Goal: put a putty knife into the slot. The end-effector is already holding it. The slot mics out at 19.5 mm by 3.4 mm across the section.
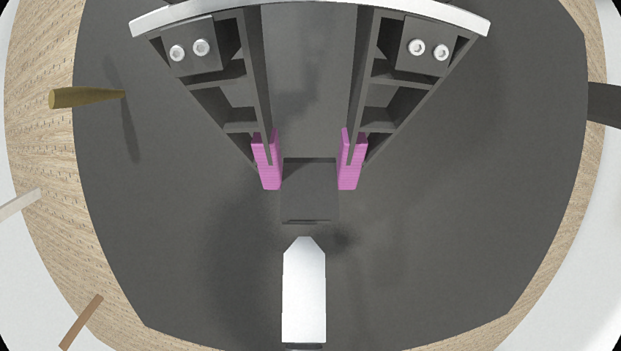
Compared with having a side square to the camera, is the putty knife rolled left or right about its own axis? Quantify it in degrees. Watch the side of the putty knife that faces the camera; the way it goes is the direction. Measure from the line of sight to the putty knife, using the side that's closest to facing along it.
1° left

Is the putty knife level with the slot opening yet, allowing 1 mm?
no

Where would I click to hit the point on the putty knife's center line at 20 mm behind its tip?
(304, 281)

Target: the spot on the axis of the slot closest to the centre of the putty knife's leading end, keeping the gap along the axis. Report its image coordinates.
(309, 238)

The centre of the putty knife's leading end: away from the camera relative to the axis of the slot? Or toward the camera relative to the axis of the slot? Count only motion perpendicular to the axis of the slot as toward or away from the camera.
toward

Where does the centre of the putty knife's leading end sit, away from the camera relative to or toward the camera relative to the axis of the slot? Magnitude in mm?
3.2 mm toward

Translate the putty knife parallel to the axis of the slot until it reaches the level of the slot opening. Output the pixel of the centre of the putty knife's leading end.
(304, 219)

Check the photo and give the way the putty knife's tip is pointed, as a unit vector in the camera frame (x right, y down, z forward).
[0.00, -0.87, 0.49]

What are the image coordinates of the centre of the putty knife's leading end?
(304, 236)

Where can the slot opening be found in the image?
(309, 221)

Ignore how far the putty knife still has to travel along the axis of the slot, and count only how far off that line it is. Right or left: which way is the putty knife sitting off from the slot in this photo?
left

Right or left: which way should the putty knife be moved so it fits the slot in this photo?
right
